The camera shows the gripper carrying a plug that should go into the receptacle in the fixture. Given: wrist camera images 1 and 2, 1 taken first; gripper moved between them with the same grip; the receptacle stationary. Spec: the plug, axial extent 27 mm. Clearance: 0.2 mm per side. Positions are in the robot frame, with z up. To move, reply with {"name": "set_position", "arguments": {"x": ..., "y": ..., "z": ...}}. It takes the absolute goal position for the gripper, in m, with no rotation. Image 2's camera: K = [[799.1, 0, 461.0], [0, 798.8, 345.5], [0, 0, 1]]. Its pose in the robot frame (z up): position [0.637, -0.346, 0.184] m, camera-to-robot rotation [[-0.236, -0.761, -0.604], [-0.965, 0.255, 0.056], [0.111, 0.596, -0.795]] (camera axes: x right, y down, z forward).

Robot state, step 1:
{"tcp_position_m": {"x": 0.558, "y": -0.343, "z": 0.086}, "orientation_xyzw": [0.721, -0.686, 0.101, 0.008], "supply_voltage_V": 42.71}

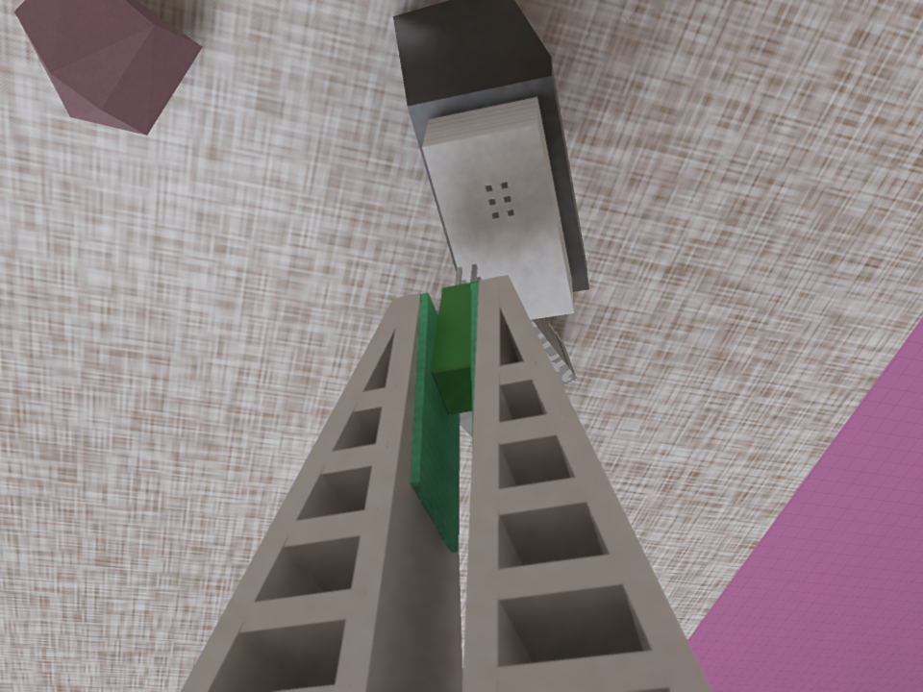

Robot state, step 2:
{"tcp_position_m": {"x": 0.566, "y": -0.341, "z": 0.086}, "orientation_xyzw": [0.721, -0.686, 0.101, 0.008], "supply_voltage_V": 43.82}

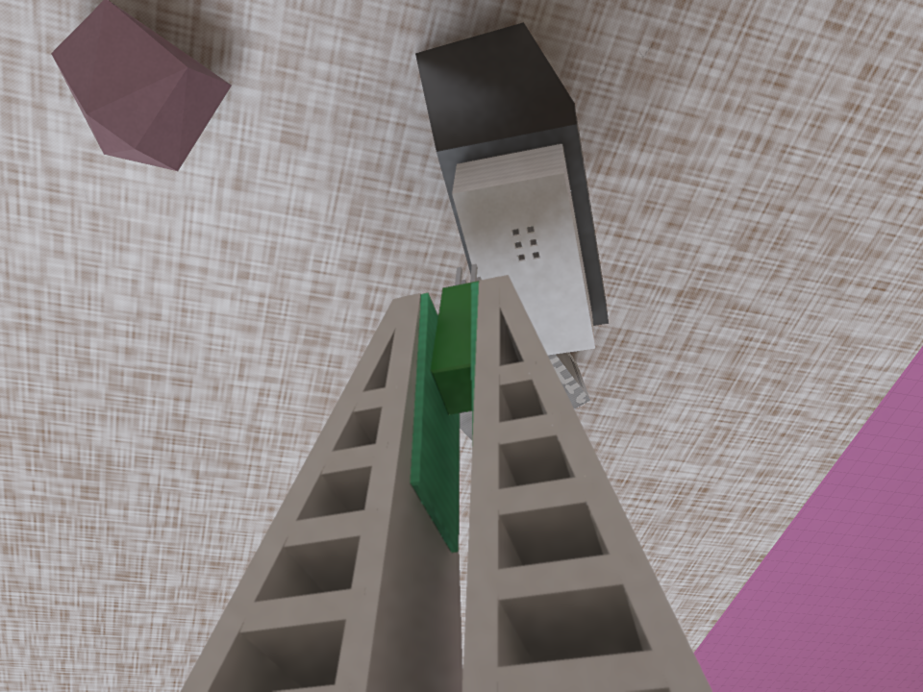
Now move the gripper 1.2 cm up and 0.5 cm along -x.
{"name": "set_position", "arguments": {"x": 0.561, "y": -0.341, "z": 0.098}}
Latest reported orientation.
[0.721, -0.686, 0.101, 0.008]
